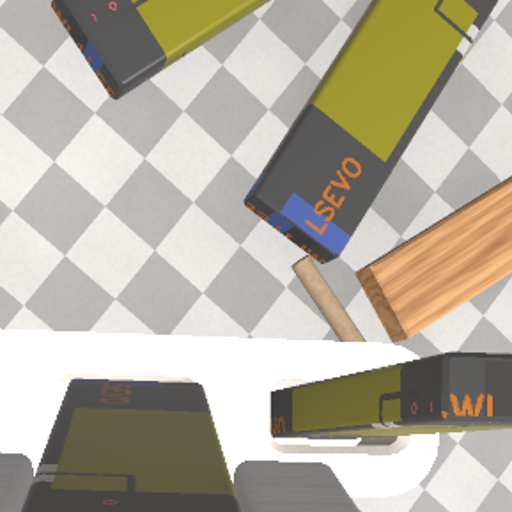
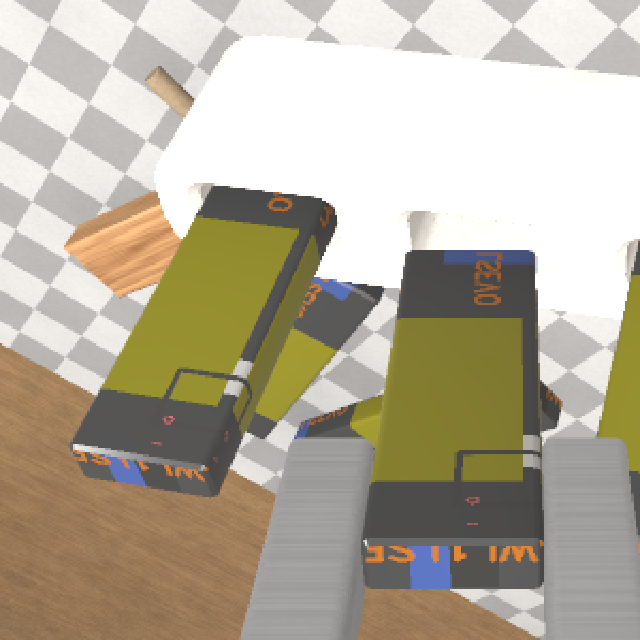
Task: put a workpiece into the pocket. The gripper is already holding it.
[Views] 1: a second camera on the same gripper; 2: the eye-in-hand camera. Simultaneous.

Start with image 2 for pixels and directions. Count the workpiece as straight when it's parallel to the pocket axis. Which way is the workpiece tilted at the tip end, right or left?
Left

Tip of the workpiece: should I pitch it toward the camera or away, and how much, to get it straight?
Toward, 19°

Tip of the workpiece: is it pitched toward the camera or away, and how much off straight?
Away, 19°
